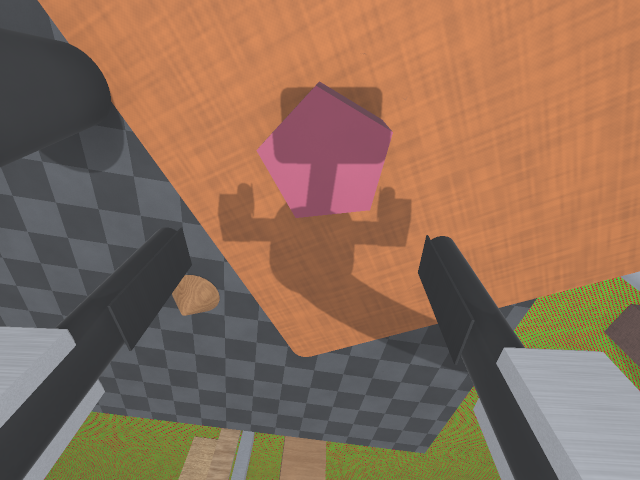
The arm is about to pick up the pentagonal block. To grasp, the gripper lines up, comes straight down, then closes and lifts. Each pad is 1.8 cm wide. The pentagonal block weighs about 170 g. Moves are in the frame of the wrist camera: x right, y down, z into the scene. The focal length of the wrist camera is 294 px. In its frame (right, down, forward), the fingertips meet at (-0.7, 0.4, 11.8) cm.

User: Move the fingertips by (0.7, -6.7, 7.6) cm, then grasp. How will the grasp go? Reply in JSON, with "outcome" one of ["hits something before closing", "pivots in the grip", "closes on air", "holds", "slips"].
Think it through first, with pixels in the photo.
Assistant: Open fingertips: (249, 143) and (392, 146)
Their height above the table: 2.3 cm
Way in: clear.
The fingers overlap it by 2.1 cm from their tips.
Width at the pads: 7.8 cm
Once gripped, the pads press on it about 5° from head-on.
Weight: about 170 g
Center of mass: (326, 154), 0.7 cm horizontally from the middle of where it's gripped
The pads can hold that.
Answer: {"outcome": "holds"}

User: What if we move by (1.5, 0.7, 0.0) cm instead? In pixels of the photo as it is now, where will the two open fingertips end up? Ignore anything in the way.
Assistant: (224, 263) and (459, 271)

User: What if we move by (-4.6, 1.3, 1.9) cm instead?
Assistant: (107, 274) and (307, 281)
